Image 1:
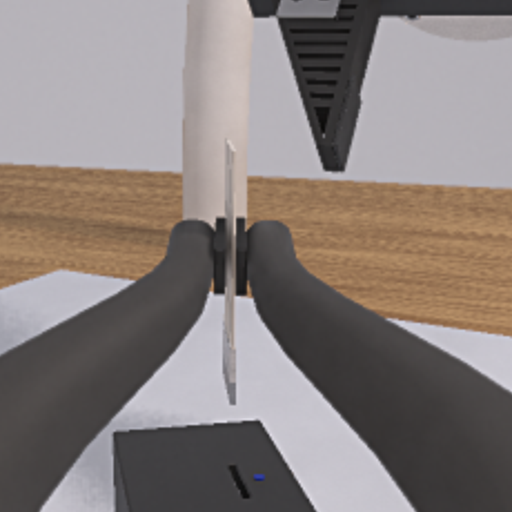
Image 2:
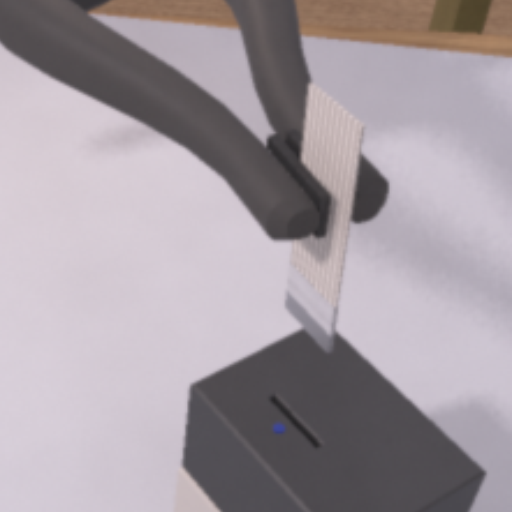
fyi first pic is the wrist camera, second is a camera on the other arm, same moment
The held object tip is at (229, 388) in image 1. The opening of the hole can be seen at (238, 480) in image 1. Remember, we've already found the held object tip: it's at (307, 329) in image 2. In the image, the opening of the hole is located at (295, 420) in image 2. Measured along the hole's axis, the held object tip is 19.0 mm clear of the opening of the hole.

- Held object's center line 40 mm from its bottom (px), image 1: (230, 163)
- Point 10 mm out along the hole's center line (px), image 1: (238, 428)
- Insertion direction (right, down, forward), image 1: [0.03, 0.99, 0.16]
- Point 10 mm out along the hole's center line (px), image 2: (303, 383)
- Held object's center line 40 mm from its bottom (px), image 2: (333, 123)
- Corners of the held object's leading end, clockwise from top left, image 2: (284, 307), (289, 305), (332, 351), (327, 353)
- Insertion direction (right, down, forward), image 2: [-0.03, 0.67, 0.74]
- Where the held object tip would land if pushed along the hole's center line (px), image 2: (292, 401)
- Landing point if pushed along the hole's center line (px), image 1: (230, 490)

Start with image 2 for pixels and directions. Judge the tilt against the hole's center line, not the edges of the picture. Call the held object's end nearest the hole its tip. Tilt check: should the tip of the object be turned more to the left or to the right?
left

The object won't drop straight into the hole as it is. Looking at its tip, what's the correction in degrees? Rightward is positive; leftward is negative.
-3°

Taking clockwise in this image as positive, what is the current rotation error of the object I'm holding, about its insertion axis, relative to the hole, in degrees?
+6°

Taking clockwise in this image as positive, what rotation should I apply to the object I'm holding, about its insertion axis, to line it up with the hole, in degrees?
-6°

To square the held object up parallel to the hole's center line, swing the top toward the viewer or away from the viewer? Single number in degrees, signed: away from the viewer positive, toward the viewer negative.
-3

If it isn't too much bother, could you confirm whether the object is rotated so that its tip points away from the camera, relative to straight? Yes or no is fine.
No

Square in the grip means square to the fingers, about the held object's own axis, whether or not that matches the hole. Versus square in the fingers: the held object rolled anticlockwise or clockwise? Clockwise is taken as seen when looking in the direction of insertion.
Anticlockwise

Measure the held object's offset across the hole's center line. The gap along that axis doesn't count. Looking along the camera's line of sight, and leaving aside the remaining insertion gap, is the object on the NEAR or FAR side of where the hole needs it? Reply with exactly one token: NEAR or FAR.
FAR

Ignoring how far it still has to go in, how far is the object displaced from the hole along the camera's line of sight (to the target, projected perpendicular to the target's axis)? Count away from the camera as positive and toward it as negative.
+4.2 mm
